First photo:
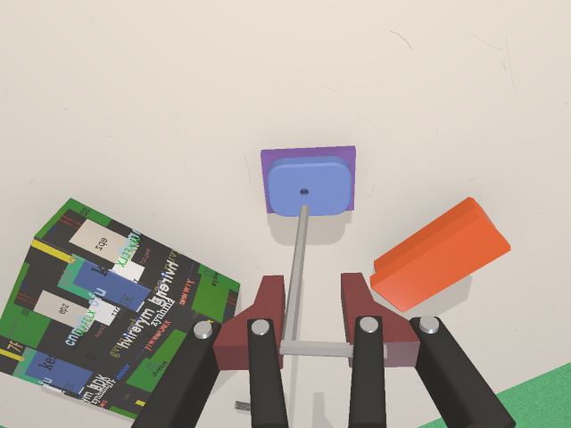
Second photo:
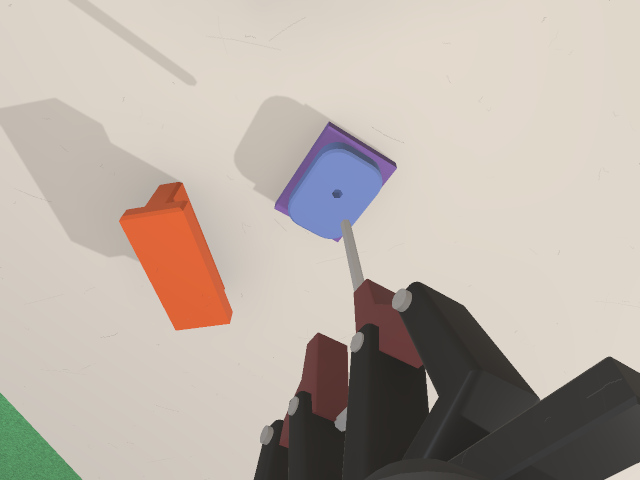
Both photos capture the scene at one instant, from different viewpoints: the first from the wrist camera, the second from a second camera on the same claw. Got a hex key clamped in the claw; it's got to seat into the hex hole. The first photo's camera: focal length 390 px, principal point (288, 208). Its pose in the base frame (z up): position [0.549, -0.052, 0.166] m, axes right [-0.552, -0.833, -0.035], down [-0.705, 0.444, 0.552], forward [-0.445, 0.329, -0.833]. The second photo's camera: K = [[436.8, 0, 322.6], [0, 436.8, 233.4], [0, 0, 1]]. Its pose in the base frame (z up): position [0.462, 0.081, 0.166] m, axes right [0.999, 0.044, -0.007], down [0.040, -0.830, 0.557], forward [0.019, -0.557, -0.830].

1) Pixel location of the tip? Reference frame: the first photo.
(304, 208)
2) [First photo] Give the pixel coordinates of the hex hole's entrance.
(304, 192)
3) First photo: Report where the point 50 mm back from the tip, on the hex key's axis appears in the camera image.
(294, 291)
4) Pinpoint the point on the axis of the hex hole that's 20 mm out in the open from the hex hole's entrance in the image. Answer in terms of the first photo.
(304, 216)
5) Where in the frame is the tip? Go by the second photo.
(345, 223)
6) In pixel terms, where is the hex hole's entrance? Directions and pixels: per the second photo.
(337, 193)
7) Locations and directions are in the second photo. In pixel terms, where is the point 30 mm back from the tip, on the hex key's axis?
(356, 273)
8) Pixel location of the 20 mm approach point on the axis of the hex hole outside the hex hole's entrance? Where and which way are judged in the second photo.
(338, 220)
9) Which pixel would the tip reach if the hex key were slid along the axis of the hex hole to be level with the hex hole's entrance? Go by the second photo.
(343, 198)
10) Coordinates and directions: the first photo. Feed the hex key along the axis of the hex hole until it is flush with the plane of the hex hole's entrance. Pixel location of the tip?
(304, 185)
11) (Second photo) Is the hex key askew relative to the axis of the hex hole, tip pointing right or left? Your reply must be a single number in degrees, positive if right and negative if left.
-4.5
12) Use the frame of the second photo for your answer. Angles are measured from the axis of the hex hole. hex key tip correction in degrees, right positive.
4.5
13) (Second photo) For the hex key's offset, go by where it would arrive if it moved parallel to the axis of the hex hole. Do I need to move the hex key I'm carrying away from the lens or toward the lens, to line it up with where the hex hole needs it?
I need to move it toward the lens.
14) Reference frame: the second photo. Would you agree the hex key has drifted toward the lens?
No
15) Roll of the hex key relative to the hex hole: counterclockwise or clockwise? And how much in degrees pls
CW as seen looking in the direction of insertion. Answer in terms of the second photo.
Hard to tell from this view: somewhere between 8.0° clockwise and 20.0° counterclockwise. A closer look or another angle would help.
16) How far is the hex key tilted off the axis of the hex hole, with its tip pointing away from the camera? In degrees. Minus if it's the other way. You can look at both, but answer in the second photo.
1.0
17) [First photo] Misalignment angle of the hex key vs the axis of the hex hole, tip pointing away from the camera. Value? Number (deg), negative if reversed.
2.9
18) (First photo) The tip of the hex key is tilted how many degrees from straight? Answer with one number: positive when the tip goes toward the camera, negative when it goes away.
-2.9°
